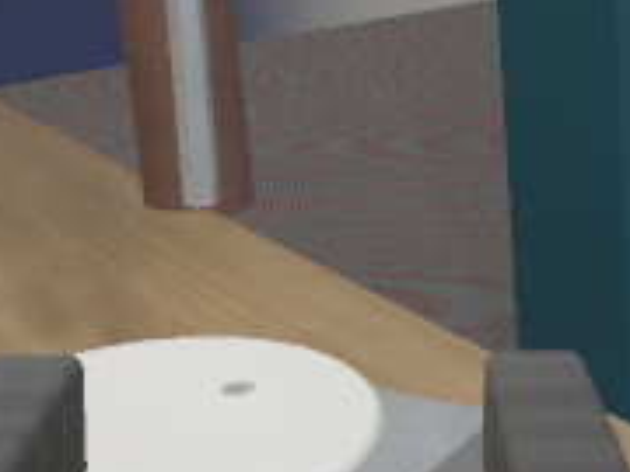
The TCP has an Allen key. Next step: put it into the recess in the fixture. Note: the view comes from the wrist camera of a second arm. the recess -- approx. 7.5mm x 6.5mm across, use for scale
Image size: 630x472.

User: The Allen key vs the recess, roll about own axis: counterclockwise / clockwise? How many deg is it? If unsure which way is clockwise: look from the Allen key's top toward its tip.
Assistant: Can't tell exactly from this view: probably between 46° clockwise and 2° clockwise. A closer look or another angle would help.
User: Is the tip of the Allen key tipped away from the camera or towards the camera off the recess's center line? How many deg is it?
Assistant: Towards, 2°
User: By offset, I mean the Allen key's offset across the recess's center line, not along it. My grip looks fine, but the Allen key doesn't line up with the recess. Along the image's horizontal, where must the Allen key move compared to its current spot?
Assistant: To the right of it.
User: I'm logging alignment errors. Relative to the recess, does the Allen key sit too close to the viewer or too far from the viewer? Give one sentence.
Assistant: It sits too close to the viewer.
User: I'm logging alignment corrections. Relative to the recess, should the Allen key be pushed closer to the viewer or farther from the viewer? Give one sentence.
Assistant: It should be pushed farther from the viewer.
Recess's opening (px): [238, 388]
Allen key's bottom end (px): [202, 203]
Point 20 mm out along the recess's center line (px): [228, 295]
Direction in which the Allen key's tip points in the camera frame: [0.05, 0.98, 0.21]
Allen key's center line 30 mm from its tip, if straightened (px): [184, 48]
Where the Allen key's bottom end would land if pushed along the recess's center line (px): [225, 403]
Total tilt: 3°
